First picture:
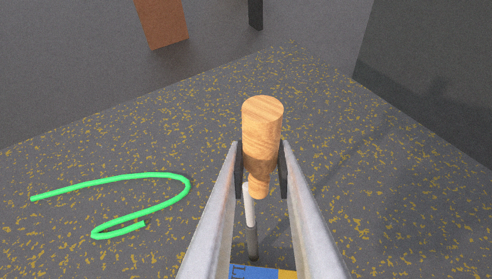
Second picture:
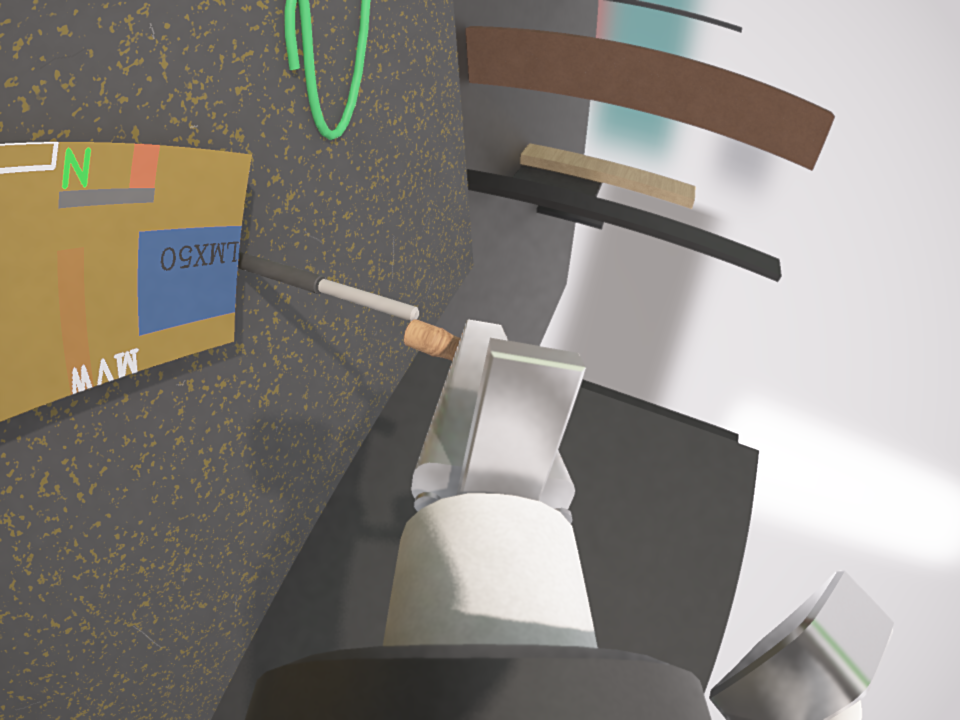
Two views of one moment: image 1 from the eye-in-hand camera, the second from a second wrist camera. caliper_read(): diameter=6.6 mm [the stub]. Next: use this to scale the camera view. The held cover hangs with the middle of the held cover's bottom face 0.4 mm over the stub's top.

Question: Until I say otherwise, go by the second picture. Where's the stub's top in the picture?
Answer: x=416, y=315
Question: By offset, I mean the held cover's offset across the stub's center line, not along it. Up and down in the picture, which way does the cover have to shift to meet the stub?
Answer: Up
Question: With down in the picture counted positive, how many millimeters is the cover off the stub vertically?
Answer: 8 mm
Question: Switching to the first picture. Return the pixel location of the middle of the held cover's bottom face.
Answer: x=258, y=190
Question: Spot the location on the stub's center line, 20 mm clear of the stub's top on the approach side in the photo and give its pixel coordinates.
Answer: x=245, y=165
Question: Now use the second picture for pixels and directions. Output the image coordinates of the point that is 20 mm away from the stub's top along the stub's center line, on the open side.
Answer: x=458, y=328
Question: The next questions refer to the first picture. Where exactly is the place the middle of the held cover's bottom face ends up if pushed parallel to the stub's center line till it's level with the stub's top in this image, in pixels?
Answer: x=258, y=191
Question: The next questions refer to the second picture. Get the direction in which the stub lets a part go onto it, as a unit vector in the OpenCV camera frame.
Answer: [-0.91, -0.32, 0.26]
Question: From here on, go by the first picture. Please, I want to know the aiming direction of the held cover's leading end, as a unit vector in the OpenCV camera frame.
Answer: [0.01, 0.68, 0.73]
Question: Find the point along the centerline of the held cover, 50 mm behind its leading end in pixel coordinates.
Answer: x=261, y=130
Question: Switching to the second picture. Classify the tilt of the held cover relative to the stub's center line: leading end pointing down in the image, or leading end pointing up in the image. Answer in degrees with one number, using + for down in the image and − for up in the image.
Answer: -2
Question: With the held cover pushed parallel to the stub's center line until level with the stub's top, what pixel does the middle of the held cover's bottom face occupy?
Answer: x=409, y=331
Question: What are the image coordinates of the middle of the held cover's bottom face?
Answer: x=410, y=332
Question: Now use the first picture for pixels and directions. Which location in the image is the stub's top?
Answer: x=247, y=184
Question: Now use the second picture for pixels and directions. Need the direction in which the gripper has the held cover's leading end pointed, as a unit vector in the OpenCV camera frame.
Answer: [-0.91, -0.35, 0.22]
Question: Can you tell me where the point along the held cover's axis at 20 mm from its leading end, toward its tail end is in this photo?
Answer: x=453, y=348
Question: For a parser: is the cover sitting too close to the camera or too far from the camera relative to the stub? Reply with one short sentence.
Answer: It is too close to the camera.
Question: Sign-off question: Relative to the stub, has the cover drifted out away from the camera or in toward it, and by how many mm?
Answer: In toward the camera, 1 mm
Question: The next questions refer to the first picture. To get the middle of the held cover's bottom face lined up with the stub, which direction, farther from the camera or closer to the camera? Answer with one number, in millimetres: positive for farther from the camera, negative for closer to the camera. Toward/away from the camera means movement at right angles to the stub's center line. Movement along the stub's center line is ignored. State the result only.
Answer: 5
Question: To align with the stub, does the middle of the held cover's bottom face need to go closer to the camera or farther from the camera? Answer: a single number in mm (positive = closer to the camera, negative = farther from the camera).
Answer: -5
